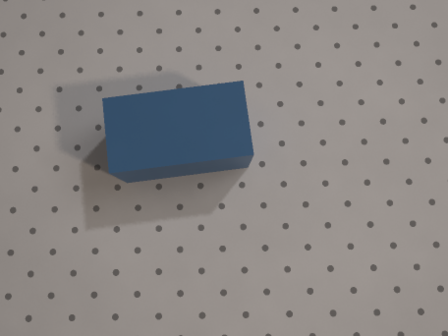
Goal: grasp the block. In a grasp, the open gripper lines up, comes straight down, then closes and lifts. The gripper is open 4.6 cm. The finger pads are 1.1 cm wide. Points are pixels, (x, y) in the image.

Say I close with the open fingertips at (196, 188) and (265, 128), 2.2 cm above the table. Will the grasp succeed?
No.
